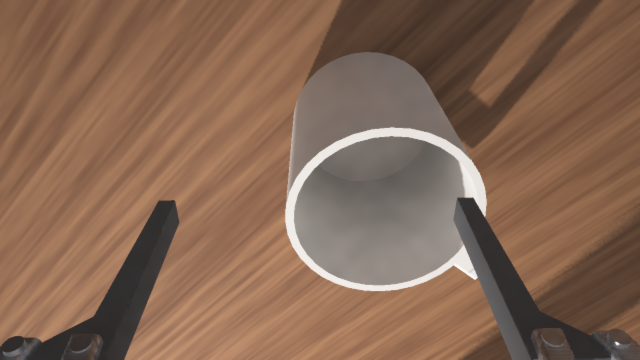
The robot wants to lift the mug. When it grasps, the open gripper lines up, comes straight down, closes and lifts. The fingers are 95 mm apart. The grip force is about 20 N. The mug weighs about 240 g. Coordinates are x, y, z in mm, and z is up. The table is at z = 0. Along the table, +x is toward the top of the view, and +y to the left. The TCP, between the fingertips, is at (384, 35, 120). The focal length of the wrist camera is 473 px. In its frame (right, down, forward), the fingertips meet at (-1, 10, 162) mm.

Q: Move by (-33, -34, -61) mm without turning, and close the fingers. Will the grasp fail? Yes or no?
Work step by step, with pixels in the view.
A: Open fingertips: (287, 194) and (481, 192)
Their height above the table: 60 mm
Way in: clear.
The fingers overlap it by 35 mm from their tips.
Width at the pads: 80 mm
Once gripped, the pads press on it about 10° from head-on.
Weight: about 240 g
Center of mass: (380, 161), 8 mm horizontally from the middle of where it's gripped
The pads can hold that.
Answer: No

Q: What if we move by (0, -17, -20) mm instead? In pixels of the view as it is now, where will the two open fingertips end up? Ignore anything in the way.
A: (236, 181) and (487, 178)

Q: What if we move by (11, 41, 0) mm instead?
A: (45, 184) and (335, 181)

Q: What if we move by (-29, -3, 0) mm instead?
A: (197, 275) and (451, 273)

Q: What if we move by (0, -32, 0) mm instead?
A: (271, 211) and (548, 208)

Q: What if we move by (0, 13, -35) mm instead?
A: (165, 161) and (400, 159)

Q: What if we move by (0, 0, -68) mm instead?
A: (213, 126) and (417, 124)

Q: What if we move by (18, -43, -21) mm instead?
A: (303, 135) and (566, 133)

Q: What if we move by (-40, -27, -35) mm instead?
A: (271, 238) and (482, 236)
